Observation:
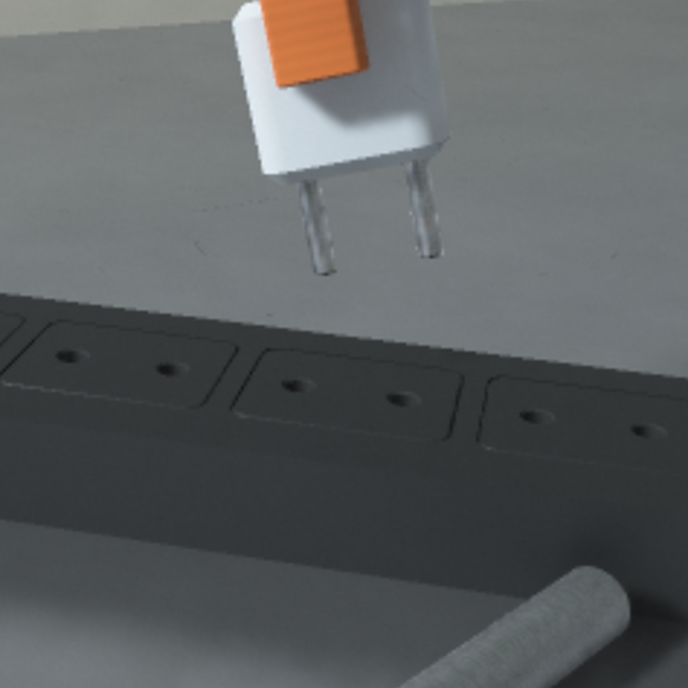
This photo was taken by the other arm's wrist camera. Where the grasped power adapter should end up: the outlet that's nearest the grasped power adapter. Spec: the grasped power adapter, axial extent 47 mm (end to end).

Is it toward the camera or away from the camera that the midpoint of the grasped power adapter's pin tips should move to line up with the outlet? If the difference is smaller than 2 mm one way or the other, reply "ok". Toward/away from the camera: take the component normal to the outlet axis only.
toward
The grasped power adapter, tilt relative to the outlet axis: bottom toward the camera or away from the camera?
toward
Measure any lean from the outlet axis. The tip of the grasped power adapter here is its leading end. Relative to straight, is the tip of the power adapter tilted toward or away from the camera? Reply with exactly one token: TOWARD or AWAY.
TOWARD
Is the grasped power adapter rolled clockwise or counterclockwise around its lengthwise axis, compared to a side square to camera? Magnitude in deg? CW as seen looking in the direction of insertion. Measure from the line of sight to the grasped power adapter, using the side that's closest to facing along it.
clockwise, 11 degrees
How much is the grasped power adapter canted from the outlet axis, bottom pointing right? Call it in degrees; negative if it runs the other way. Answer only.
15
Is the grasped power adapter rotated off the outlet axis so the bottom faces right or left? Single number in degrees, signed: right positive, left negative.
15
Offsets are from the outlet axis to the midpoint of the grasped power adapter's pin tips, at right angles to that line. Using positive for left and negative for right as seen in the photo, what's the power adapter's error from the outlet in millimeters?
-3 mm
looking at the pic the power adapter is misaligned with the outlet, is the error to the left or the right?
to the right
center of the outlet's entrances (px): (350,391)
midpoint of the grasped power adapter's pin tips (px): (378,265)
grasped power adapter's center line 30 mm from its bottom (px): (345,90)
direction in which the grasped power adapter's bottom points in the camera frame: [0.20, 0.93, 0.30]
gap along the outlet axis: 21 mm
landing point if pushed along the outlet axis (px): (369,377)
